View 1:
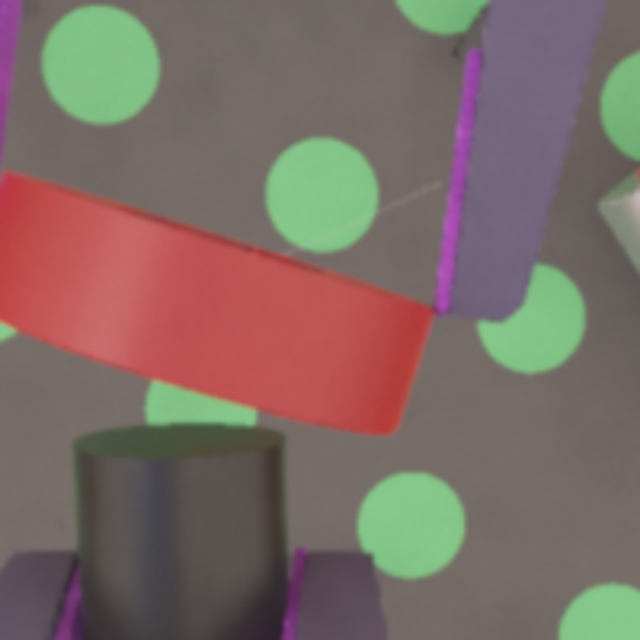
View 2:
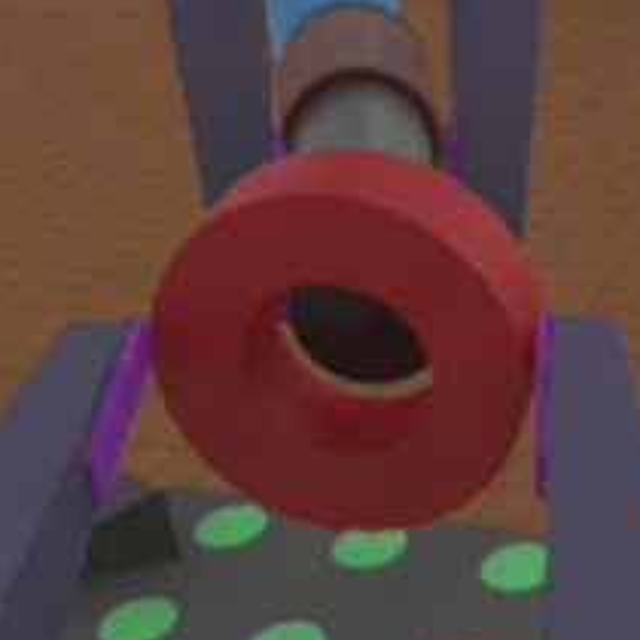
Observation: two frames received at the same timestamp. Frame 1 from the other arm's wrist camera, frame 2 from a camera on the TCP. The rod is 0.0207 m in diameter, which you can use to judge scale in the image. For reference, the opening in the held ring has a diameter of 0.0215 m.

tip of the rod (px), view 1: (179, 439)
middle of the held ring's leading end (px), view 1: (186, 366)
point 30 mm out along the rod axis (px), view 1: (167, 125)
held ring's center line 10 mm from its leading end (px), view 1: (216, 265)
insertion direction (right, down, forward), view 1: [0.01, 0.98, 0.21]
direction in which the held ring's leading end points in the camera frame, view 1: [-0.31, 0.94, 0.13]
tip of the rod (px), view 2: (376, 306)
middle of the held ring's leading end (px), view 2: (367, 316)
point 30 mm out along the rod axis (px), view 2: (387, 423)
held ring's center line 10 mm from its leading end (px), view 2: (341, 360)
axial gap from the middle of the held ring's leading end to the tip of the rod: 7.5 mm
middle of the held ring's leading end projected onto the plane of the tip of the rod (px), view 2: (364, 291)
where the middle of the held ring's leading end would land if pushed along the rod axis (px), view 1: (189, 443)
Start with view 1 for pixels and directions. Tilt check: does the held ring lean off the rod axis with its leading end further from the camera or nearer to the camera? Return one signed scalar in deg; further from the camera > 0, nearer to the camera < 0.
-2
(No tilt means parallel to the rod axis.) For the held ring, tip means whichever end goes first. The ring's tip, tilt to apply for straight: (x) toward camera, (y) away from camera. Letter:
y
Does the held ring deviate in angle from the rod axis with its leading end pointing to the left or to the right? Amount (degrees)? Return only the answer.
left, 19°
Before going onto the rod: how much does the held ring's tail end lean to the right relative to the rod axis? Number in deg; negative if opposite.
19
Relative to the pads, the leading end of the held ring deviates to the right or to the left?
left
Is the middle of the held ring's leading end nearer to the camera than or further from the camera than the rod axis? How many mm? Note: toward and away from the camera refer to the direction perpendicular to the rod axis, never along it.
nearer, 2.2 mm
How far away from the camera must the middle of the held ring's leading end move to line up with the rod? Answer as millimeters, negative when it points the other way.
2.2
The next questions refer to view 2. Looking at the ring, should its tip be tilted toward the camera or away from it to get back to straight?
away
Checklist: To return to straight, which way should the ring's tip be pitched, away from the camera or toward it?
The tip should be pitched 4° away from the camera.
